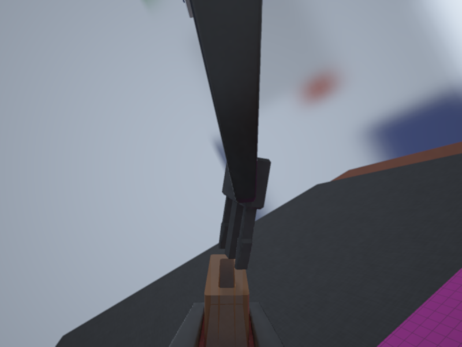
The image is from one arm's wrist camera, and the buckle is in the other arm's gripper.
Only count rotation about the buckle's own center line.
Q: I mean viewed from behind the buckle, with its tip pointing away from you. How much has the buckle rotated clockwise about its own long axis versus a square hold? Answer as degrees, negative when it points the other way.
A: -21

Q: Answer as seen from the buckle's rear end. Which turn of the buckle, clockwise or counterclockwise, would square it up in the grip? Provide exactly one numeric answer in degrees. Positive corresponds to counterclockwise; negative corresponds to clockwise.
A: -21
